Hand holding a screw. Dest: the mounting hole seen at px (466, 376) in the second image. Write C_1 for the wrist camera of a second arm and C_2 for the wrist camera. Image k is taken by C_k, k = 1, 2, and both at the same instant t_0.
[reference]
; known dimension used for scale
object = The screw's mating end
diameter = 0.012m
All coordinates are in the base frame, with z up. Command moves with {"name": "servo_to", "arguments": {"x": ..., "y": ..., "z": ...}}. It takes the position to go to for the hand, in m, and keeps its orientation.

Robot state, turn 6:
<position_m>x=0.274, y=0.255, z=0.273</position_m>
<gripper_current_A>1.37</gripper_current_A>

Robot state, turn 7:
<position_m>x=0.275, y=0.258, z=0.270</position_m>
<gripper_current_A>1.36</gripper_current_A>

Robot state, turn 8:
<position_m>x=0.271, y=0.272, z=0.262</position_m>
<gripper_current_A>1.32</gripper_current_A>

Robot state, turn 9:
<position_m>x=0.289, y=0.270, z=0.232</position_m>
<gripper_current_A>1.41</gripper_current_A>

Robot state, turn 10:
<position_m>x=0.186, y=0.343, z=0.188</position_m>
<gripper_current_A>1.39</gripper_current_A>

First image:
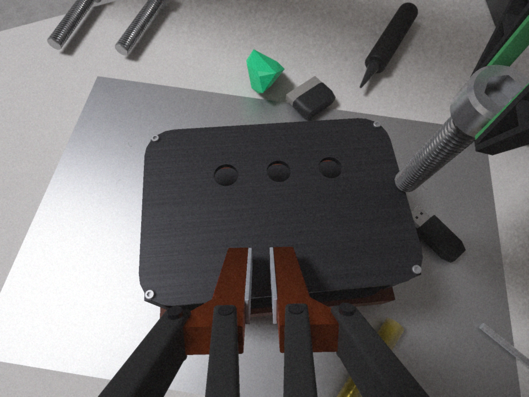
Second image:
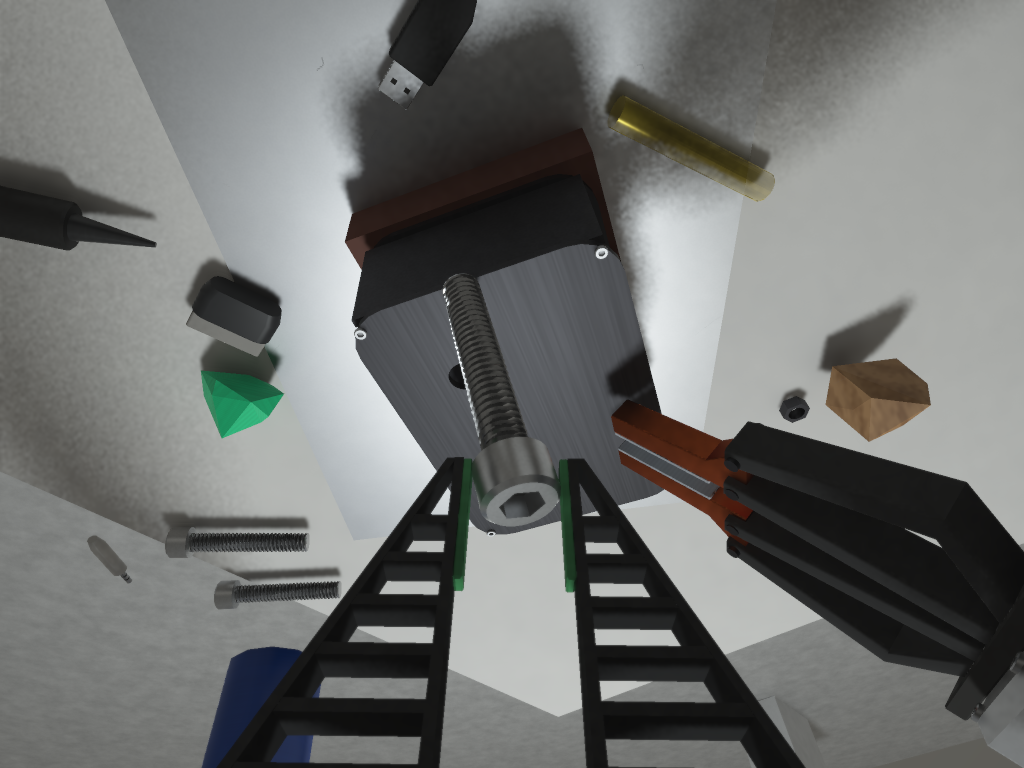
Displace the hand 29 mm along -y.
{"name": "servo_to", "arguments": {"x": 0.186, "y": 0.314, "z": 0.188}}

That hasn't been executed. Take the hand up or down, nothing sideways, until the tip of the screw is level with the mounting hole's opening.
{"name": "servo_to", "arguments": {"x": 0.186, "y": 0.343, "z": 0.185}}
